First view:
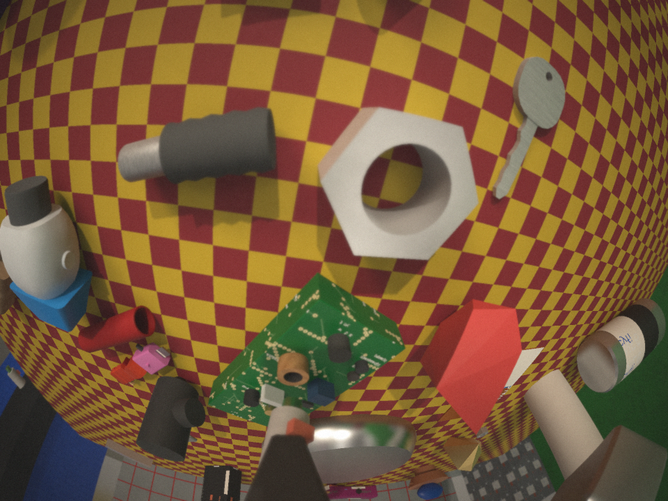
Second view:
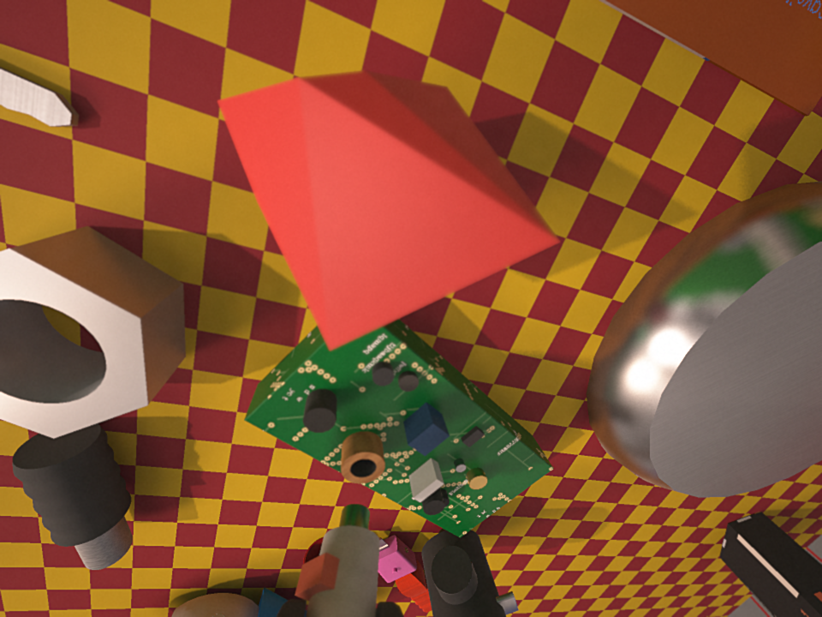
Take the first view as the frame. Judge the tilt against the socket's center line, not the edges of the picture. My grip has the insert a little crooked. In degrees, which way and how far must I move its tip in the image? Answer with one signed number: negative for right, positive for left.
7°

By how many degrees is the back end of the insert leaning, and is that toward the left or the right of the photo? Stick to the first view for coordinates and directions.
7°, toward the left.

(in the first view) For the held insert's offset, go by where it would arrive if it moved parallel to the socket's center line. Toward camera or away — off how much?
2.2 mm toward the camera.

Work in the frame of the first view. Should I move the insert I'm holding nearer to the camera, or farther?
I should move it farther.

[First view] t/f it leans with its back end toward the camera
true
